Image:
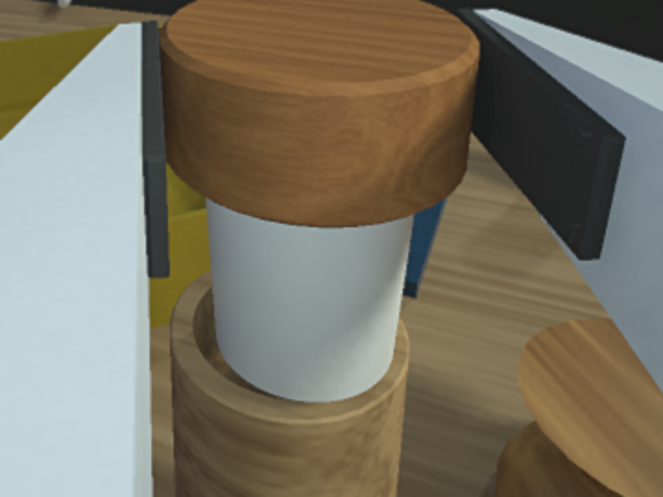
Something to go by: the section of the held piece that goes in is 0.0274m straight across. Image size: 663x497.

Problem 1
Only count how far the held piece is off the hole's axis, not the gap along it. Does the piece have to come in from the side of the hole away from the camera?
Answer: No
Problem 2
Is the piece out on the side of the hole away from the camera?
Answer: No
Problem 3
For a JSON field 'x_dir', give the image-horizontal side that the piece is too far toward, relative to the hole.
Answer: right
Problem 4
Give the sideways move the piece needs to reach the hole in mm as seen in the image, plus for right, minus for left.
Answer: -2.4 mm
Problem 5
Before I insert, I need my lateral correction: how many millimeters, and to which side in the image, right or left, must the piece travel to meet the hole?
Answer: 2.4 mm, left
